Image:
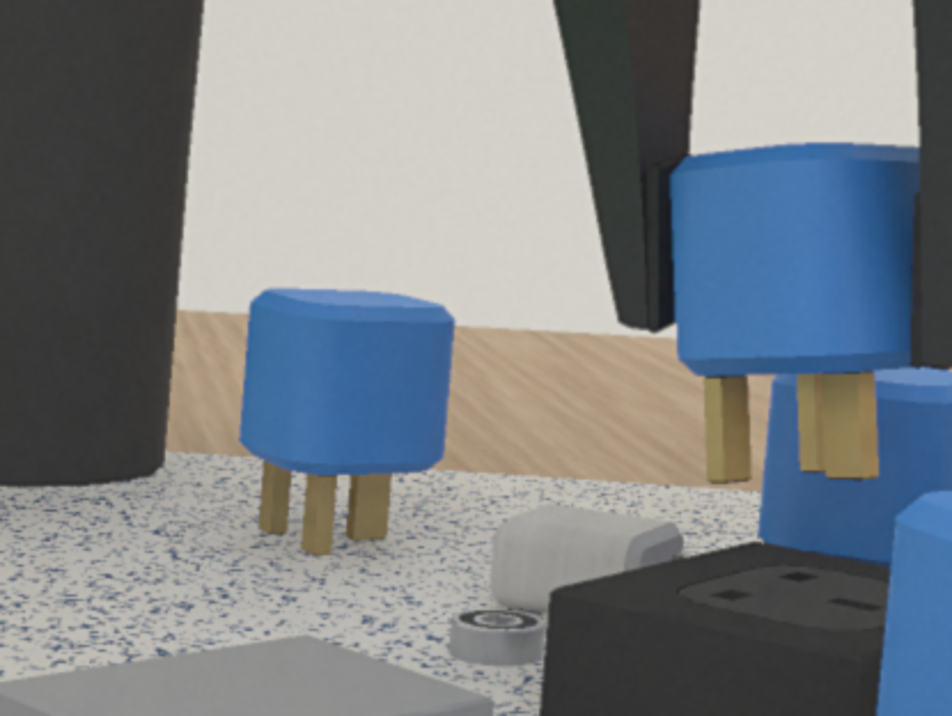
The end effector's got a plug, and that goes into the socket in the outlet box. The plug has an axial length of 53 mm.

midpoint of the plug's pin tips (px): x=818, y=478
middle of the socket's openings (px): x=815, y=596
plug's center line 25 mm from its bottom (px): x=812, y=325
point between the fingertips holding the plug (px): x=797, y=341
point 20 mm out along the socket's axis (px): x=826, y=476
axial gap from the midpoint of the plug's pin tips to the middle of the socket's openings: 20.1 mm
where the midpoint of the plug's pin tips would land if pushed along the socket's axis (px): x=806, y=598
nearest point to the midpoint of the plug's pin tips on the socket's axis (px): x=826, y=476
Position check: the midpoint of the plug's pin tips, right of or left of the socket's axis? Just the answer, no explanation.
left
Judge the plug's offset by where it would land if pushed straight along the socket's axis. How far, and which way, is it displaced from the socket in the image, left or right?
1.4 mm left
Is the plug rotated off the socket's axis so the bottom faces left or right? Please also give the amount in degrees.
8° right
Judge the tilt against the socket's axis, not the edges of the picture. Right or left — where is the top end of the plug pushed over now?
It is pushed over to the left.
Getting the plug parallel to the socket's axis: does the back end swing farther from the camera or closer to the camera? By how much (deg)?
5° closer
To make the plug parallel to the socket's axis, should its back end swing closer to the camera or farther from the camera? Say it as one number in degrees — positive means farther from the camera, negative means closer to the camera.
-5
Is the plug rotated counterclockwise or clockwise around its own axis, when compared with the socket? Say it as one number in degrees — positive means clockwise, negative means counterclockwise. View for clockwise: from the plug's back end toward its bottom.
14
